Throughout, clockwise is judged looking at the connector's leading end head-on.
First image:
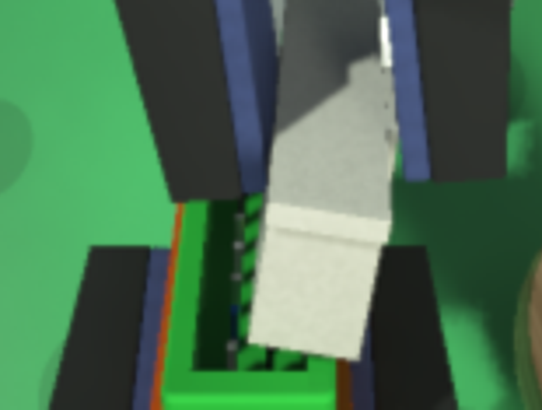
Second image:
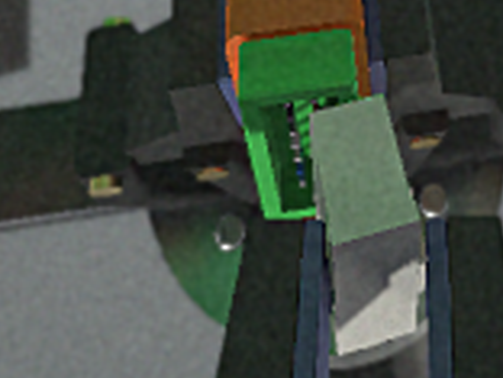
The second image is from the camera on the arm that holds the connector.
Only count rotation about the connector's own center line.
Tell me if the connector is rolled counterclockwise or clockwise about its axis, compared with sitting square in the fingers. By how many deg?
Counterclockwise, 1 deg

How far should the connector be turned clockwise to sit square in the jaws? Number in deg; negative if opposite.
1
